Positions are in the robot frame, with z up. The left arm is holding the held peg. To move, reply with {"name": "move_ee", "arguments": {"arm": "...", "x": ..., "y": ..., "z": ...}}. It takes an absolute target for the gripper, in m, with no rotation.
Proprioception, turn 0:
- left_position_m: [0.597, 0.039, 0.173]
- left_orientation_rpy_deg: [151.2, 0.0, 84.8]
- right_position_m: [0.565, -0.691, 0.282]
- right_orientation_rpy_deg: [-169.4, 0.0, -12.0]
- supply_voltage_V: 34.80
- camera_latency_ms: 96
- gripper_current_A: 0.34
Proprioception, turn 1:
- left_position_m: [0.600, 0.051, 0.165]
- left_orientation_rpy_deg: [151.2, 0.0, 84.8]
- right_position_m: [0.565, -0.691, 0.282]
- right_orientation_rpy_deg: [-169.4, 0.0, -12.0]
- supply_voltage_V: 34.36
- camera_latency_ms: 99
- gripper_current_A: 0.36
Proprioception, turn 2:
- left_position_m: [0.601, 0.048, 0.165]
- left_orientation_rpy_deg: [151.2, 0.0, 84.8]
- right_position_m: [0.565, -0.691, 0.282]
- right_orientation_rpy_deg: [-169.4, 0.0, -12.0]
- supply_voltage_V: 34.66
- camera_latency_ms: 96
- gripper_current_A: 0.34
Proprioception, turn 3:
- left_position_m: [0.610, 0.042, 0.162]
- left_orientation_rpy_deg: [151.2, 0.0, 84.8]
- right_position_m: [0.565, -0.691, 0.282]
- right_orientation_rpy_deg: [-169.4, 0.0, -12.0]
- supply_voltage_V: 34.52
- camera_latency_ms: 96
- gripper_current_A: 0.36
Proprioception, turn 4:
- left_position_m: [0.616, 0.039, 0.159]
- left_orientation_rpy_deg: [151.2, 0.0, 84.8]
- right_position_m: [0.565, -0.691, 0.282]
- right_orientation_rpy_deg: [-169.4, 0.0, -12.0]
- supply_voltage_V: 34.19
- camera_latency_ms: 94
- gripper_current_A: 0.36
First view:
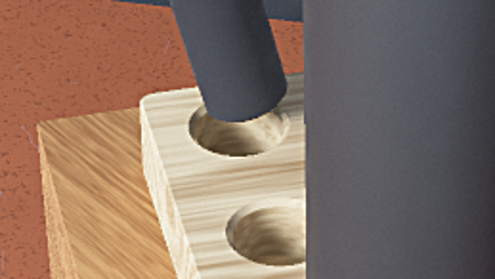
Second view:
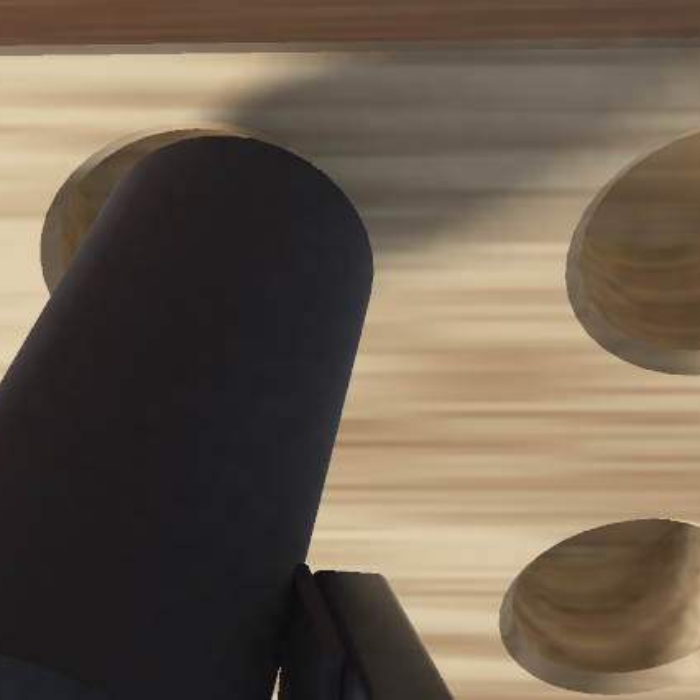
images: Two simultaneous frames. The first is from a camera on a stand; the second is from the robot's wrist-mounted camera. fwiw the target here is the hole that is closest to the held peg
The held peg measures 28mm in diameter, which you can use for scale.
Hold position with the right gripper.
{"name": "move_ee", "arguments": {"arm": "right", "x": 0.565, "y": -0.691, "z": 0.282}}
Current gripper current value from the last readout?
0.36 A
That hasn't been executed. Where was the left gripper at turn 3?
[0.610, 0.042, 0.162]
